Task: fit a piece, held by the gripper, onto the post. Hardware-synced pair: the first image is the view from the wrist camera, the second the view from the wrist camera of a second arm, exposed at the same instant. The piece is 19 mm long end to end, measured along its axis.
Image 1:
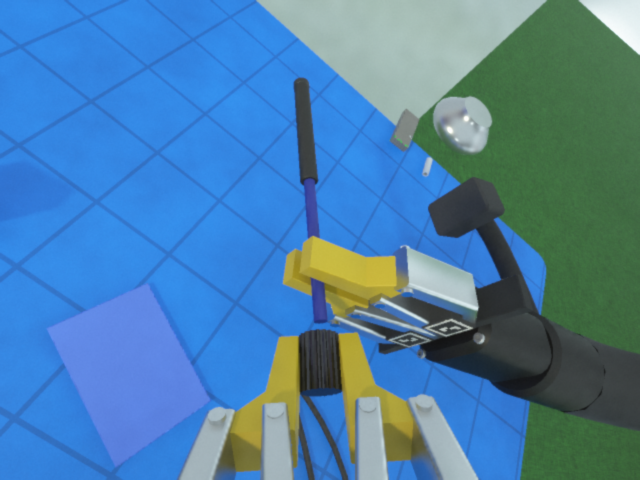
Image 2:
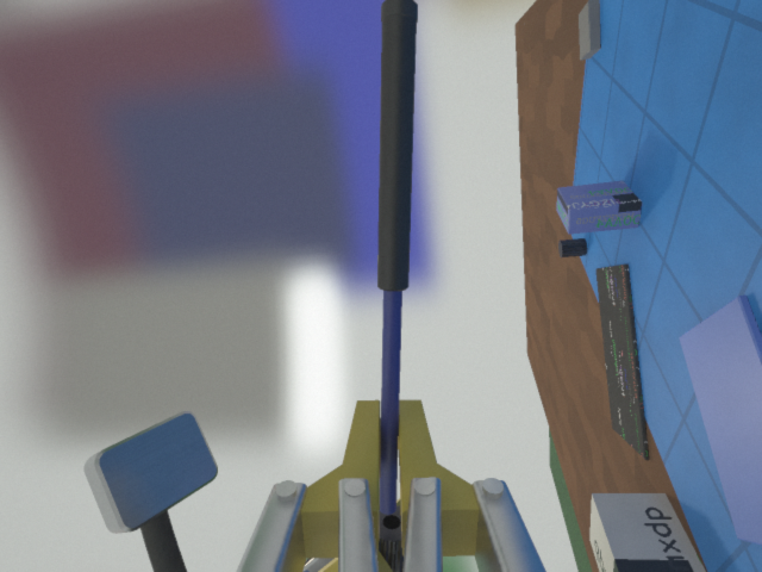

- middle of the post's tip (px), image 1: (320, 321)
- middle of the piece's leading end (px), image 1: (318, 335)
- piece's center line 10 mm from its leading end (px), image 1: (319, 363)
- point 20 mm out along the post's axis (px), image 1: (325, 378)
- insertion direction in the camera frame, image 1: [-0.09, -0.85, 0.51]
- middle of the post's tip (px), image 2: (387, 508)
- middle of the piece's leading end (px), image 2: (391, 522)
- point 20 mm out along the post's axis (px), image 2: (386, 567)
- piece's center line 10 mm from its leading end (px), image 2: (390, 550)
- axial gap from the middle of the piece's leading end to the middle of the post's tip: 0.50 cm
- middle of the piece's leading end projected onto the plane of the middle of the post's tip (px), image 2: (392, 507)
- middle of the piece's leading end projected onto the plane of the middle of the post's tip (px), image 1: (317, 322)

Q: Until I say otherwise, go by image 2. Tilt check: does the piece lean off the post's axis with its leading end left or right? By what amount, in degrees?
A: 1° right

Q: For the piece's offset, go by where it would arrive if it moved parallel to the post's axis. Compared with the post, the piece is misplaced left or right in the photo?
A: Right

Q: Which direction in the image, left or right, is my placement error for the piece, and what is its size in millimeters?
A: Right, 1.3 mm

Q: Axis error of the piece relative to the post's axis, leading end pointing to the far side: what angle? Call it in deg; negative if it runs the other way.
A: -3

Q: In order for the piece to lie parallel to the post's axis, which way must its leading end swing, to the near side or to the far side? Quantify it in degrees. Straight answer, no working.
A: 3° to the far side

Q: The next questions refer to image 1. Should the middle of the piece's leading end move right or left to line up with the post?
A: right

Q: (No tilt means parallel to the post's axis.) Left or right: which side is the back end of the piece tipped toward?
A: Left

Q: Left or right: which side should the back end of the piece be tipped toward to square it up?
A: Right
